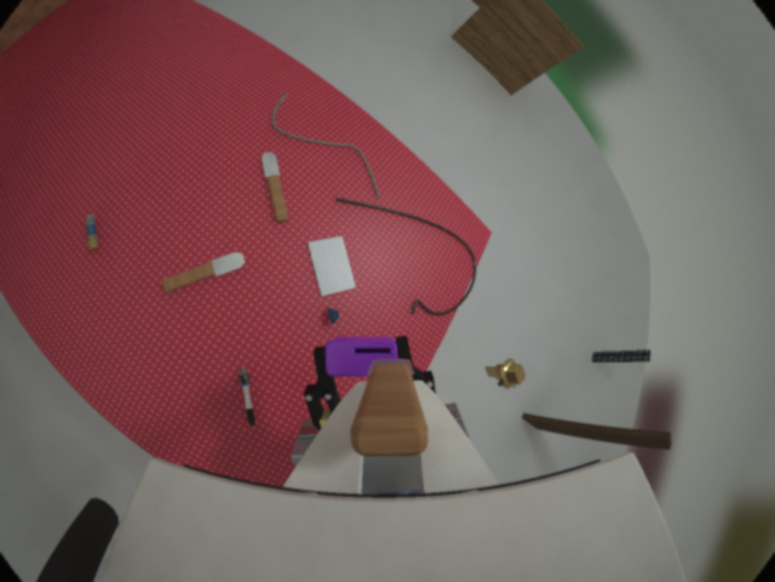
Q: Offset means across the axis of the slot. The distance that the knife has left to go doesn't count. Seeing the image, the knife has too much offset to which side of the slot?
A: The right
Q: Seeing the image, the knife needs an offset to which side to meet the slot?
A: The left
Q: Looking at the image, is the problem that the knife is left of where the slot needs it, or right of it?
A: It's right of it.
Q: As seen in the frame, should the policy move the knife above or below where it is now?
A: Above
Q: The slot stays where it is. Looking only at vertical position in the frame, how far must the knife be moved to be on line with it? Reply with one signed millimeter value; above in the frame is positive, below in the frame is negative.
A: +3 mm
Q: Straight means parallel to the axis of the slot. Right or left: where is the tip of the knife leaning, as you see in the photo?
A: right
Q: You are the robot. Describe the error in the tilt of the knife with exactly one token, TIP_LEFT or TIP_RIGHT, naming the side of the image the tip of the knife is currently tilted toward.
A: TIP_RIGHT
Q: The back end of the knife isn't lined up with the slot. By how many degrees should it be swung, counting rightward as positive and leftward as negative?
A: +2°
